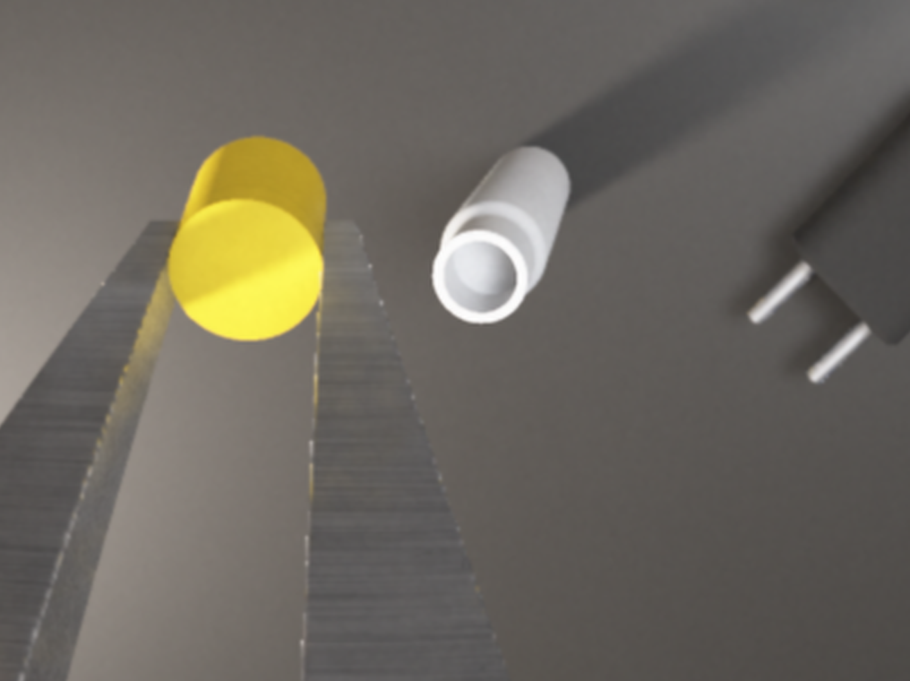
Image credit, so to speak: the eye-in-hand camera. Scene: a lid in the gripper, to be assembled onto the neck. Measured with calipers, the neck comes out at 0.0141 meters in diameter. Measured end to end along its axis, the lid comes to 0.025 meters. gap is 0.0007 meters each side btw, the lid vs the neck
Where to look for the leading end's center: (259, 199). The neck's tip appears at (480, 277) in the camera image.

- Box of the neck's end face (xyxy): [433, 231, 526, 322]
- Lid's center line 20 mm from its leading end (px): (247, 256)
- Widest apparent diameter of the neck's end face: 94 px
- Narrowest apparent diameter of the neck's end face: 89 px
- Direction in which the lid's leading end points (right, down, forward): [-0.04, -0.34, 0.94]
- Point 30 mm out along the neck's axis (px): (445, 339)
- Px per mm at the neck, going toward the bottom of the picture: 6.4
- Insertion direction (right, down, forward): [0.21, -0.16, 0.97]
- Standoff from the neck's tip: 7.9 mm
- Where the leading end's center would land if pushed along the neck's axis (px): (276, 189)
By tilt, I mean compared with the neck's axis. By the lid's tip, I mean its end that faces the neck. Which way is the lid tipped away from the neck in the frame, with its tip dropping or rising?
rising
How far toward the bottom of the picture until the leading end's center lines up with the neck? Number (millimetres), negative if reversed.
+12.1
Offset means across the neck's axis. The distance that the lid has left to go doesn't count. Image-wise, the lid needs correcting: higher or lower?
Lower
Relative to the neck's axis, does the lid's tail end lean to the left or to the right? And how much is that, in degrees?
Right, 14.3°
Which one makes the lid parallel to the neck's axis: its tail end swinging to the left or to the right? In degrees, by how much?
Left, 14.3°
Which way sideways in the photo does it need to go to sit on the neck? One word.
right
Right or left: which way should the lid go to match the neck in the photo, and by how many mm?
Right, 31.6 mm
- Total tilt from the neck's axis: 17.8°
